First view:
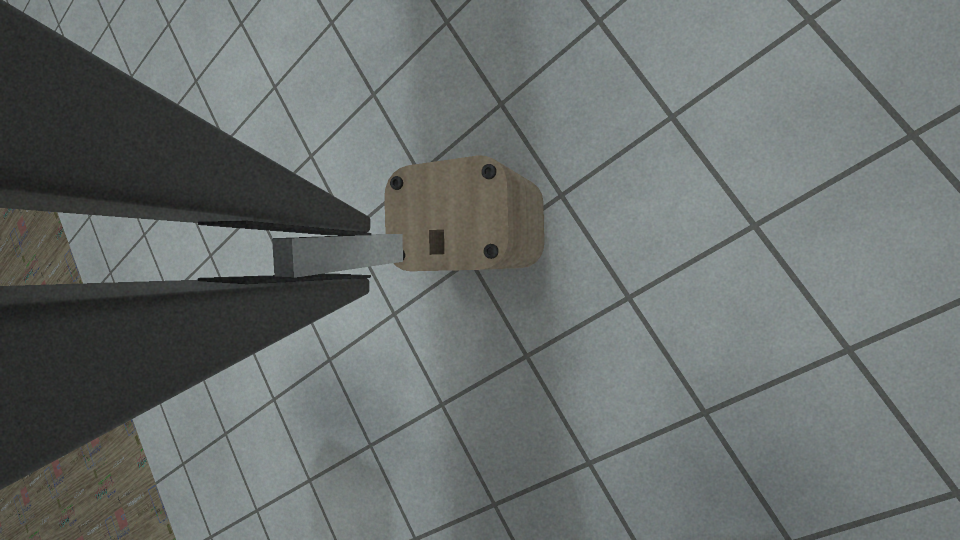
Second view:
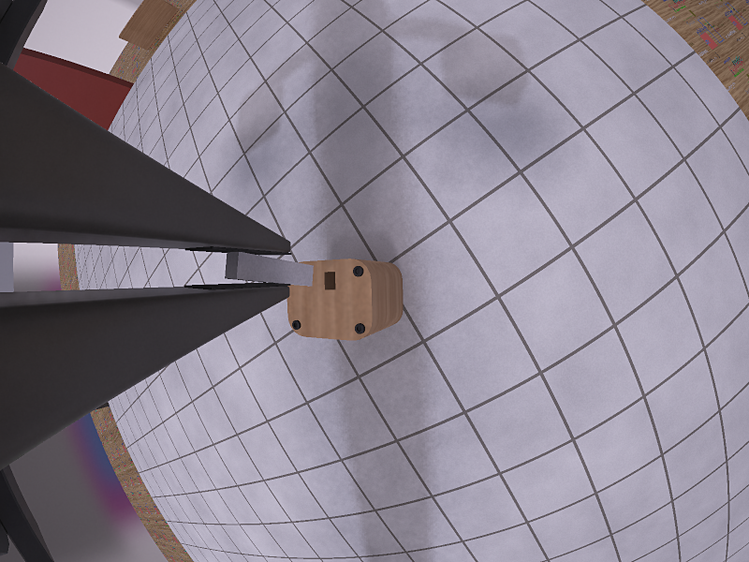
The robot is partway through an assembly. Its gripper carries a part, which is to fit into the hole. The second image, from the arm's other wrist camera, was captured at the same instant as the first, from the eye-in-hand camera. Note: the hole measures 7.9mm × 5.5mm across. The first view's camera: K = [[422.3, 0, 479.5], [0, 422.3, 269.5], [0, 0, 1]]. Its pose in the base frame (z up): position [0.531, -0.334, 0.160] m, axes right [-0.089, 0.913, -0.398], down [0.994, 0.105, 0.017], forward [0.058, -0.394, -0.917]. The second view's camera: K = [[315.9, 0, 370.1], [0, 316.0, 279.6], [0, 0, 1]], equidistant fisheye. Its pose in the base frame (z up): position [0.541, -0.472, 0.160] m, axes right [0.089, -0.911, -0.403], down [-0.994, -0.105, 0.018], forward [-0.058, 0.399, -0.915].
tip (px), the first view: [394, 247]
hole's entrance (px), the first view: [436, 242]
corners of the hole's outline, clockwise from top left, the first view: [428, 230], [443, 229], [444, 254], [429, 254]
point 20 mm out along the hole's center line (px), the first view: [401, 239]
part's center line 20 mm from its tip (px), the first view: [345, 252]
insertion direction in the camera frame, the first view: [0.40, -0.02, 0.92]
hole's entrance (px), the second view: [329, 280]
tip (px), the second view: [307, 275]
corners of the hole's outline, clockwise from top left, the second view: [324, 272], [335, 271], [335, 289], [324, 289]
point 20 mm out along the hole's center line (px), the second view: [303, 281]
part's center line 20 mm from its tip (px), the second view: [272, 270]
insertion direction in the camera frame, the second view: [0.40, -0.02, 0.92]
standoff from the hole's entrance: 20 mm
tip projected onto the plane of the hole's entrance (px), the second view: [333, 275]
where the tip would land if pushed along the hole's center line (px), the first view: [431, 249]
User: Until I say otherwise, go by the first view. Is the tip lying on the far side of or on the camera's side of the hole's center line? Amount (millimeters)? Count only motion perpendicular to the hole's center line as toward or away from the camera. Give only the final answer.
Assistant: 2 mm to the far side
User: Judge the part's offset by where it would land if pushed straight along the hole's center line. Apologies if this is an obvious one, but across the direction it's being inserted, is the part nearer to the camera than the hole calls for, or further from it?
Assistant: further
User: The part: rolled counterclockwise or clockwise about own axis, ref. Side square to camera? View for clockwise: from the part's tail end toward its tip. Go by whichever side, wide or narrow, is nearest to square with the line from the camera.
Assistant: clockwise
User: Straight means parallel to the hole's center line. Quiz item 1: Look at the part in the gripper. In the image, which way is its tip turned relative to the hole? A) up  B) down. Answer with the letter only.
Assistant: A
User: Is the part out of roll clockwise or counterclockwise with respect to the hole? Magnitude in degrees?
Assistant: 3° clockwise
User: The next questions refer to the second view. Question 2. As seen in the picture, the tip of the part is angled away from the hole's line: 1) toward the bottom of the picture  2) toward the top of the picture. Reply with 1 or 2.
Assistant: 1
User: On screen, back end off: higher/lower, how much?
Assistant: Higher, 5°
